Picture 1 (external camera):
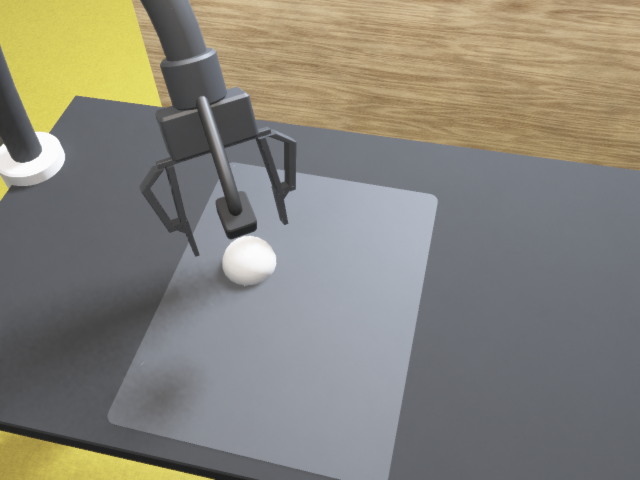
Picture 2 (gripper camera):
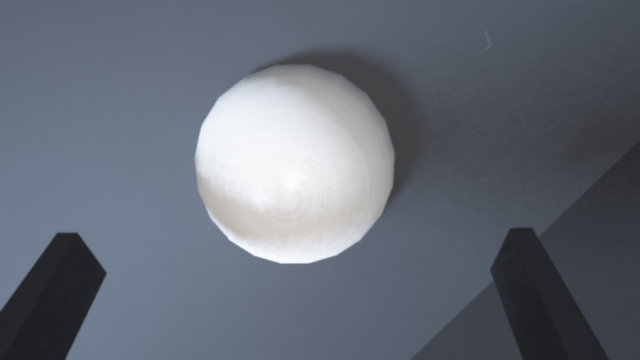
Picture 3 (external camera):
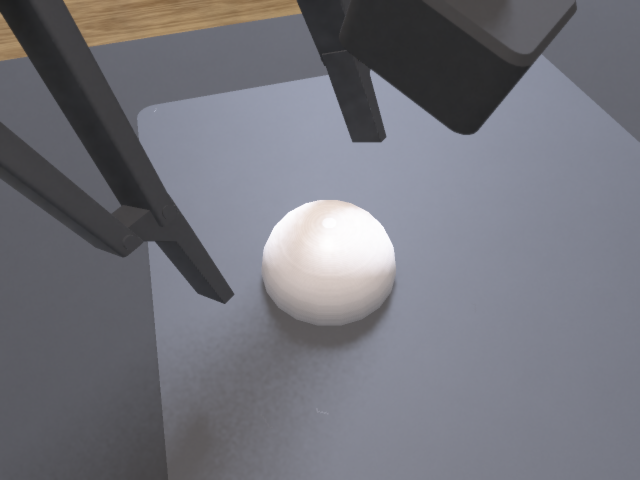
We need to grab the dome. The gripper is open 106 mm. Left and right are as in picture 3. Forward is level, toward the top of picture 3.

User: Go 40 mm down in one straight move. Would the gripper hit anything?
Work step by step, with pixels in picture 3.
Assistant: Path of the gripper's tip: (302, 206) to (305, 259)
Height above the table: 37 mm to -3 mm
After 34 mm, a finger hits the table at (349, 188).
Answer: Yes
